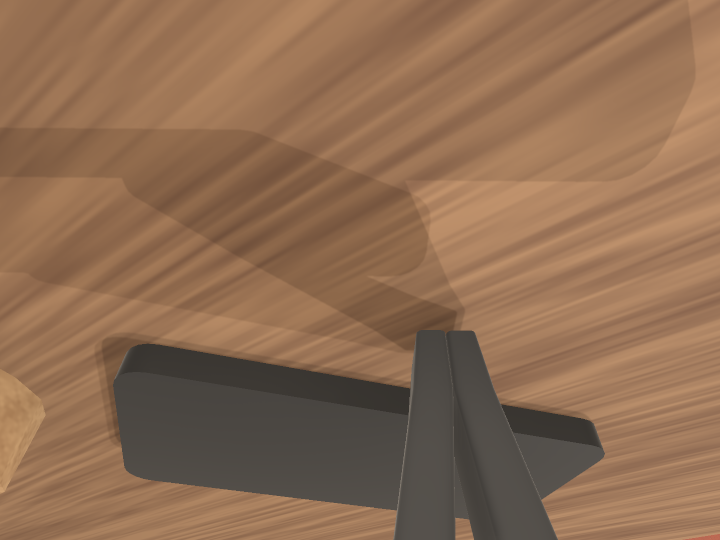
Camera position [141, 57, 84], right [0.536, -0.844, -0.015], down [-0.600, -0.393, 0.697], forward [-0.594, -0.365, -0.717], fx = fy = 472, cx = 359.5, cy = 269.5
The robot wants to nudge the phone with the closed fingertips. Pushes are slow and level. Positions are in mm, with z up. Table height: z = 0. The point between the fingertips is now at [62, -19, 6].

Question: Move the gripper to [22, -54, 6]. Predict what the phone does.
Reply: It slides, and turns clockwise by about 20° (seen from above).

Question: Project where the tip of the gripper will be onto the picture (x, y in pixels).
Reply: [447, 440]

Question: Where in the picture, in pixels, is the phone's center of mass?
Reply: [355, 451]

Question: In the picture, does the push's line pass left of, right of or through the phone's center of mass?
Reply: Right of it

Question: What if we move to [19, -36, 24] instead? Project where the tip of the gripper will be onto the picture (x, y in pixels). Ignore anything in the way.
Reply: [403, 485]

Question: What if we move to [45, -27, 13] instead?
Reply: [430, 410]

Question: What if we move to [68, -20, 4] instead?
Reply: [458, 338]
